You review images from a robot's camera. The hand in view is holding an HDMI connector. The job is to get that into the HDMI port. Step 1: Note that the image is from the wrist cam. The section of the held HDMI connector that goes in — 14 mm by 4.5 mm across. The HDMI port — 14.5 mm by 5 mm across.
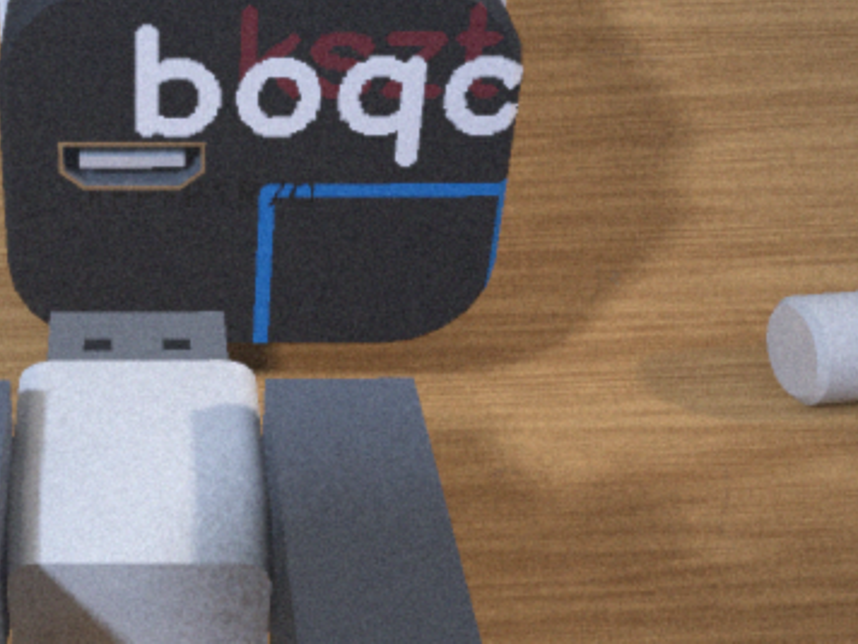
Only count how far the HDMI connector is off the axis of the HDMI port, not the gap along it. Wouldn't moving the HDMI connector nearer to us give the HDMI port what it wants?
No
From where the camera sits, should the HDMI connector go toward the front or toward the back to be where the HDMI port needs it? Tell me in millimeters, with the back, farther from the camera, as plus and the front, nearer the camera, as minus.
+6.5 mm
